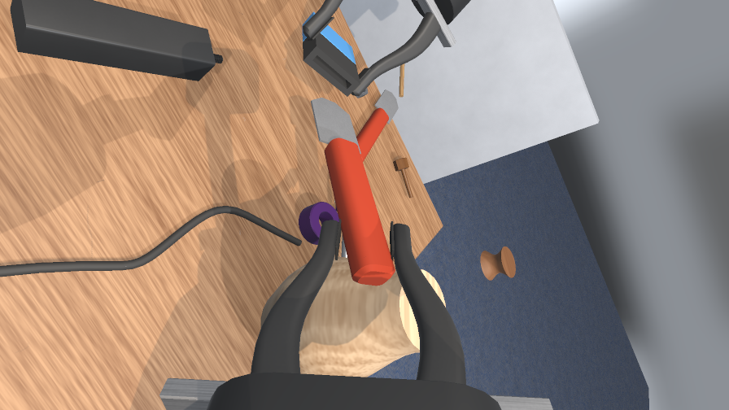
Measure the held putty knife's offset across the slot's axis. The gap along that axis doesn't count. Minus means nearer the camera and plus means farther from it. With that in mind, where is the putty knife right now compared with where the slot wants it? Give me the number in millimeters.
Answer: +7 mm
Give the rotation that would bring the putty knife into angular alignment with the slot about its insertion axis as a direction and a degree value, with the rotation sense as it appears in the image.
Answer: clockwise 12.8 deg
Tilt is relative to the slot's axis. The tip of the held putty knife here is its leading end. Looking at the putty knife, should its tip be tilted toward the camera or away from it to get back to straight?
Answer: away
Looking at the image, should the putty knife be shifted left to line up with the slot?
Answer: No
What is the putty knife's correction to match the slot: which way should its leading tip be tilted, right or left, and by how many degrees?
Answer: Right, 5.0 degrees
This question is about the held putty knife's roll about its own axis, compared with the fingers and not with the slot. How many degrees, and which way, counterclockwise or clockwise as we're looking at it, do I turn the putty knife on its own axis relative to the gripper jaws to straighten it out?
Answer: 31.8 degrees counterclockwise
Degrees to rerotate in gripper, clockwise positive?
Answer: -31.8°
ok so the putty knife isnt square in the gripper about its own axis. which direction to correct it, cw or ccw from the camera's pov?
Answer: ccw
